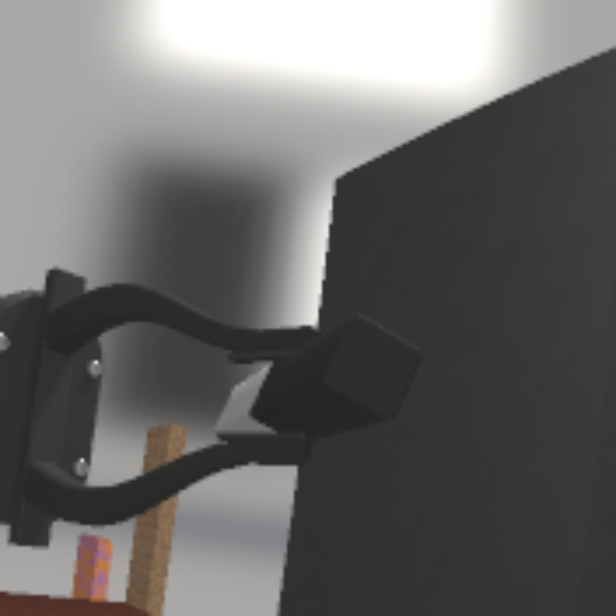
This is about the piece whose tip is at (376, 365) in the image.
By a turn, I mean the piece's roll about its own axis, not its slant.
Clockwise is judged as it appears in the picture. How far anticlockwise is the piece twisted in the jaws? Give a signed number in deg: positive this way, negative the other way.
-18

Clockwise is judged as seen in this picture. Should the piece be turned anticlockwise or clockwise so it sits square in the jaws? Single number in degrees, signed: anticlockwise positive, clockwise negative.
18
